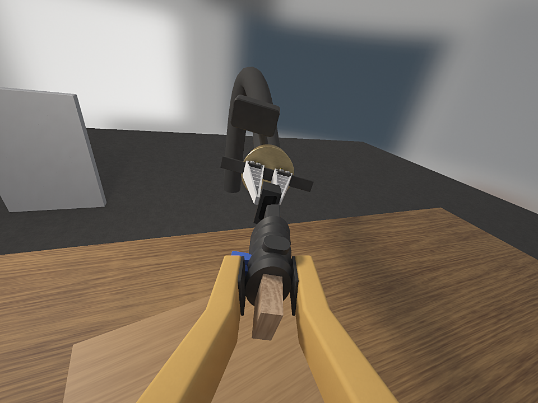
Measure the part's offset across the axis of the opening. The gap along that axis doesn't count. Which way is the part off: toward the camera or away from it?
Toward the camera, 1.4 mm.
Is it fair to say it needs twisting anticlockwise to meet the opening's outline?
No
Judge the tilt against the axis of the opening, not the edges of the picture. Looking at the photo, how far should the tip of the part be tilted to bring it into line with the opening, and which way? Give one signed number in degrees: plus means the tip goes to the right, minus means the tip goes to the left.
-2°
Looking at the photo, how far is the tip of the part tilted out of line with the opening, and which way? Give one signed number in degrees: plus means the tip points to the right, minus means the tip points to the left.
2°
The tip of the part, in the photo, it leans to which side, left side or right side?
right
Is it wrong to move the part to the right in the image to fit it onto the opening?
Yes
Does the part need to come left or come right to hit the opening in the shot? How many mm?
Left, 2.4 mm
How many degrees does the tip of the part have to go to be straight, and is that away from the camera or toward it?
18°, away from the camera
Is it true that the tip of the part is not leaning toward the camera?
No
